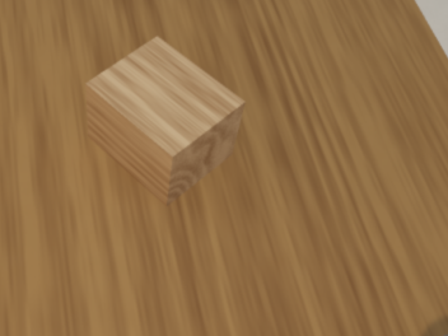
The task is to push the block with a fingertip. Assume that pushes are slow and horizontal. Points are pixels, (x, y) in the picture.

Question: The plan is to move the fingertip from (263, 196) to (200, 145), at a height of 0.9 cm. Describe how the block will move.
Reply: It slides, and turns counterclockwise by about 10° (seen from above).
